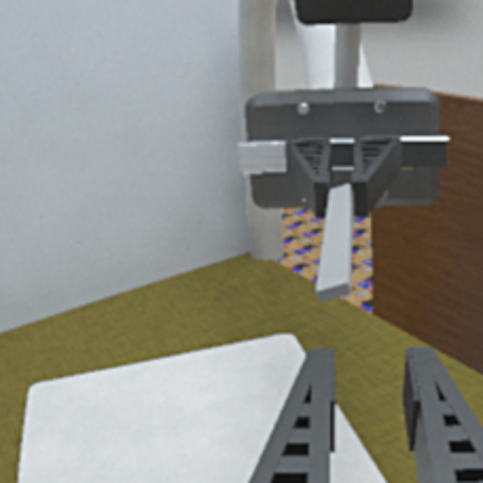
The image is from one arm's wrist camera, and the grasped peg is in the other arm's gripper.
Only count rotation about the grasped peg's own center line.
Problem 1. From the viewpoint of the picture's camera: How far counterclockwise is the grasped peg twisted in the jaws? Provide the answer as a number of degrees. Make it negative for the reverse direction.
17
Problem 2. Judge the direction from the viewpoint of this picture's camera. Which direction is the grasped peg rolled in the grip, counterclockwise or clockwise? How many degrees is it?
17° counterclockwise
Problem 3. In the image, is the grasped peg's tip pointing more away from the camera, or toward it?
toward
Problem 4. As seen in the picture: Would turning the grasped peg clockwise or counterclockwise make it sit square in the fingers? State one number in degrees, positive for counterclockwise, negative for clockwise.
-17
